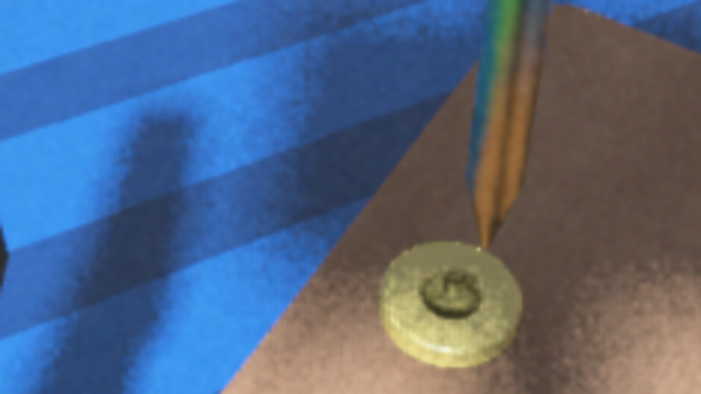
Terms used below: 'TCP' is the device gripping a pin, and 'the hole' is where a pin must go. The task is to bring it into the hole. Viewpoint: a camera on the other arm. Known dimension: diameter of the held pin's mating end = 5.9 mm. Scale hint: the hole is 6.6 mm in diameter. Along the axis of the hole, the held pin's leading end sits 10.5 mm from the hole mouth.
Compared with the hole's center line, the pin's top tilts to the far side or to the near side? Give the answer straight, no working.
Far side
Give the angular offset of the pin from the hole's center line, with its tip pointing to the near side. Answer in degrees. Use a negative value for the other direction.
9
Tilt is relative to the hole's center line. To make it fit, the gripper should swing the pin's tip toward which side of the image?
Left
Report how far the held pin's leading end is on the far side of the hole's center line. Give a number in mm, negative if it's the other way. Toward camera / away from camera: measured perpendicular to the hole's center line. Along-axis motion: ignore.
-2
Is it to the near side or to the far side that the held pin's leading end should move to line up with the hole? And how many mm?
Far side, 2 mm
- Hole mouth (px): (452, 293)
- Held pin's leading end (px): (485, 245)
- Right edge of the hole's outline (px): (482, 299)
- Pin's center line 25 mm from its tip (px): (514, 39)
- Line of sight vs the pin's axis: 50°
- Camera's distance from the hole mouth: 16.4 cm
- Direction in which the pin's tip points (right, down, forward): [-0.07, 0.82, 0.57]
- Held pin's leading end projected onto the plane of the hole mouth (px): (472, 310)
